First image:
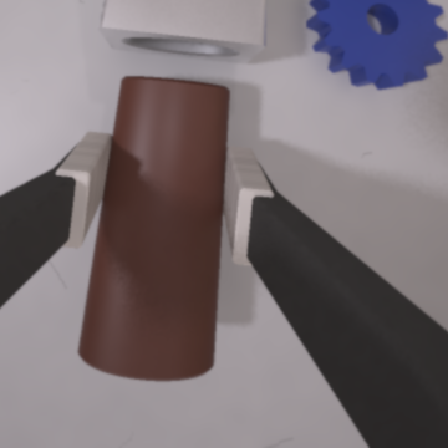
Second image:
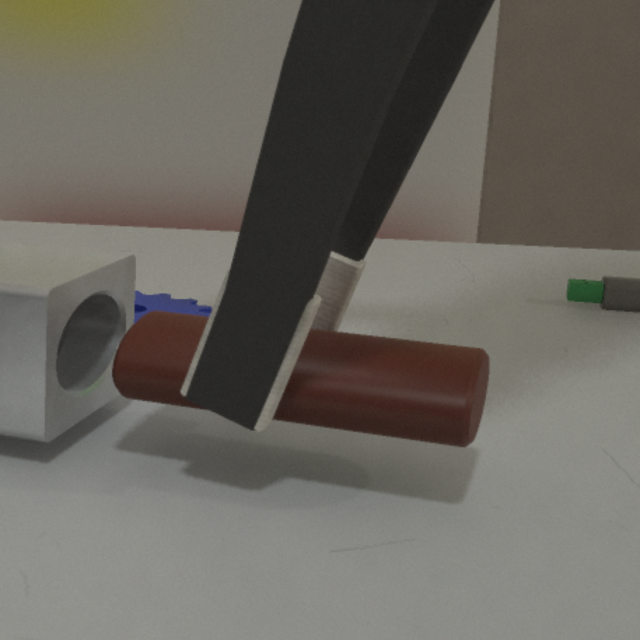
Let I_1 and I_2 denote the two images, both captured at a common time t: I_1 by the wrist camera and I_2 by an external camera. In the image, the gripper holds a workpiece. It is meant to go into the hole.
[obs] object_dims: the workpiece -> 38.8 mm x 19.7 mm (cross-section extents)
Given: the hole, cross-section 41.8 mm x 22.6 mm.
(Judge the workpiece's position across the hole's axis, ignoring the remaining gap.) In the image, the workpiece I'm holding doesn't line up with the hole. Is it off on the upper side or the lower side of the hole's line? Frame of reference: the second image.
lower

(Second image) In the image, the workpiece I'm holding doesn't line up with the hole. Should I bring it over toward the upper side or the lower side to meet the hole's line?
upper

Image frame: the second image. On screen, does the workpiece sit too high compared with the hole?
No
